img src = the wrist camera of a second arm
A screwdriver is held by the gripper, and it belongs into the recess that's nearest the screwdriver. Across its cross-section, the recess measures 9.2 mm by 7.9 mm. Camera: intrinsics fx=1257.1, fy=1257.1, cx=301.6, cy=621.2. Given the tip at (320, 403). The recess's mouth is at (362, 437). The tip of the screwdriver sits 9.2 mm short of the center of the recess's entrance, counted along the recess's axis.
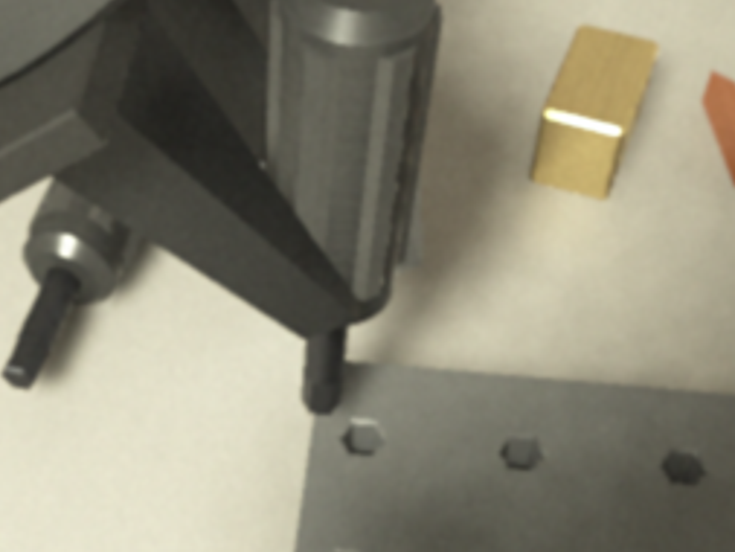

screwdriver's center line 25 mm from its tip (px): (328, 314)
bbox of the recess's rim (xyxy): [341, 421, 383, 453]
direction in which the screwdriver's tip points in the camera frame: [-0.05, 0.51, 0.86]
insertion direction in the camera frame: [0.01, 0.47, 0.88]
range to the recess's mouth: 26.6 cm
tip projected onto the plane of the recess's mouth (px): (320, 430)
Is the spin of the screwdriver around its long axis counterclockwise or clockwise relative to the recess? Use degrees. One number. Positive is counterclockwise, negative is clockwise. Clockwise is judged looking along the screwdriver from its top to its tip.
0.3
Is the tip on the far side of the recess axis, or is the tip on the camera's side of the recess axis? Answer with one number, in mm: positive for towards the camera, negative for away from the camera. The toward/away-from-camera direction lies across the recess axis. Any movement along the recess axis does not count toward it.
-1.6
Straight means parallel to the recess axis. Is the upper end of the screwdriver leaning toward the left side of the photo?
No
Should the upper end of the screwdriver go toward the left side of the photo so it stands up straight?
Yes
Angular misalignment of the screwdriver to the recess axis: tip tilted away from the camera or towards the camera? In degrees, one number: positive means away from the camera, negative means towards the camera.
-3.3
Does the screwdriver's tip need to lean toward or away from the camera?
It needs to lean away from the camera.
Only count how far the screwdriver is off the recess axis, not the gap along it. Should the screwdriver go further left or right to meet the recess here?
right
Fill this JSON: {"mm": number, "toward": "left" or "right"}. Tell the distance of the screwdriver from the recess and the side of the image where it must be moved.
{"mm": 8.8, "toward": "right"}
